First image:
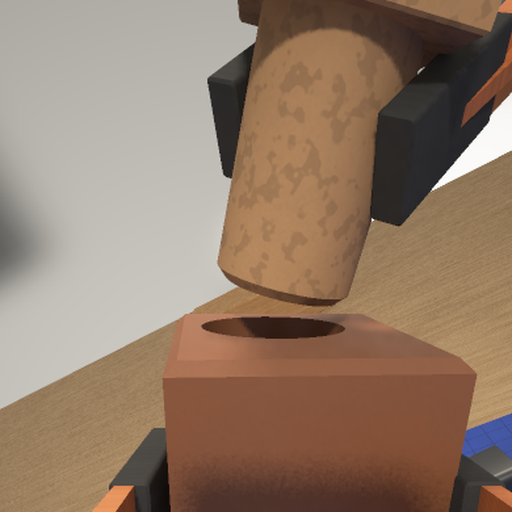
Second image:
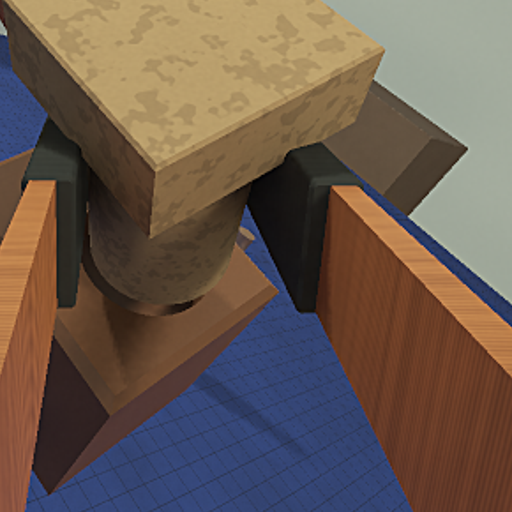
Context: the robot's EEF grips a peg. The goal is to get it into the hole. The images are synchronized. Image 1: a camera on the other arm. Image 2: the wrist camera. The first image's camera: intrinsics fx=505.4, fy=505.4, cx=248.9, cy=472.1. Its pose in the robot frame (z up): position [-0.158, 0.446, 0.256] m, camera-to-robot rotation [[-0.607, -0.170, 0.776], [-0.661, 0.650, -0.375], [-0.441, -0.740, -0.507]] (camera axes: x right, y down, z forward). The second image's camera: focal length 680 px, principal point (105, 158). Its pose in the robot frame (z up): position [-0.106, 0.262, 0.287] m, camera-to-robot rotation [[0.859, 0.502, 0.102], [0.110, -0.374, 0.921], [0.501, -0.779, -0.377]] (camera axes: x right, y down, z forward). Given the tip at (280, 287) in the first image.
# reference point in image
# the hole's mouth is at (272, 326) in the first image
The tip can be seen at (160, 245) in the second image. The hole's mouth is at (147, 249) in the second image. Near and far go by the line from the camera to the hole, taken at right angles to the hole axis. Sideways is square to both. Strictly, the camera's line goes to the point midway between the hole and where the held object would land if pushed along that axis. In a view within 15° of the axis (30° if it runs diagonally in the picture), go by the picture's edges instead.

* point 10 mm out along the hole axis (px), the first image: (274, 274)
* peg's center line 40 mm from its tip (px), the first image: (341, 38)
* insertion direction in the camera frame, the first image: [-0.01, 0.91, 0.41]
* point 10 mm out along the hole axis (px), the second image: (162, 223)
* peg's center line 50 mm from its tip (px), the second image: (182, 53)
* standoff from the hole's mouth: 7 mm
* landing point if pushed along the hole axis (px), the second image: (149, 263)
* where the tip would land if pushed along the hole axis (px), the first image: (279, 324)
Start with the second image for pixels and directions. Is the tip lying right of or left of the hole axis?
right
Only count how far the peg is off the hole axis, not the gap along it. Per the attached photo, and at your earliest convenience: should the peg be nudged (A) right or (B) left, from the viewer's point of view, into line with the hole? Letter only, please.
B
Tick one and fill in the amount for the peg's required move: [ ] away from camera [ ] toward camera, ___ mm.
Away from camera, 3 mm
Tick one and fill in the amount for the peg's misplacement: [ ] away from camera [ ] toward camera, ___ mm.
Toward camera, 3 mm
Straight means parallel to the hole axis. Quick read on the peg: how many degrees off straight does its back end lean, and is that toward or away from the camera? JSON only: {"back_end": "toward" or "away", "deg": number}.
{"back_end": "toward", "deg": 7}
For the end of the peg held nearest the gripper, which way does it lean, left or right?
left
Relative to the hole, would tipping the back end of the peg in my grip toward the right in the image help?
Yes
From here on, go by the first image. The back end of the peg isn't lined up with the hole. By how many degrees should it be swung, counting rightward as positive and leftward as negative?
-12°
